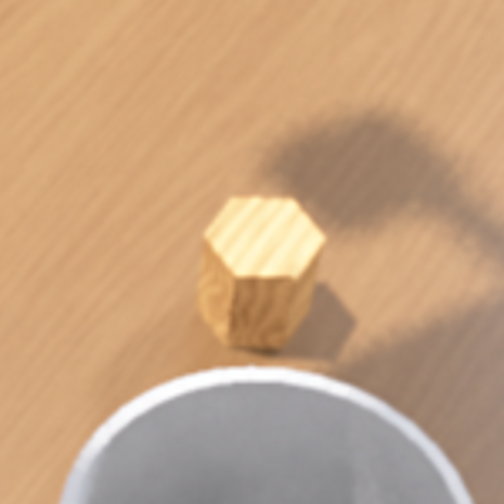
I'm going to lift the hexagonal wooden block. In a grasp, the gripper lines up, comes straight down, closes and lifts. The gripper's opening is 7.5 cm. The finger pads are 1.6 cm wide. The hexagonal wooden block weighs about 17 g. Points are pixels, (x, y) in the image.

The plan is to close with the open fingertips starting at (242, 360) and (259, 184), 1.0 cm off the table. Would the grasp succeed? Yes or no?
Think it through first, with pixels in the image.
Way in: clear.
The fingers overlap it by 2.3 cm from their tips.
Width at the pads: 3.1 cm
Once gripped, the pads press on it head-on.
Weight: about 17 g
Center of mass: (258, 273), 0.2 cm horizontally from the middle of where it's gripped
The pads can hold that.
Answer: Yes
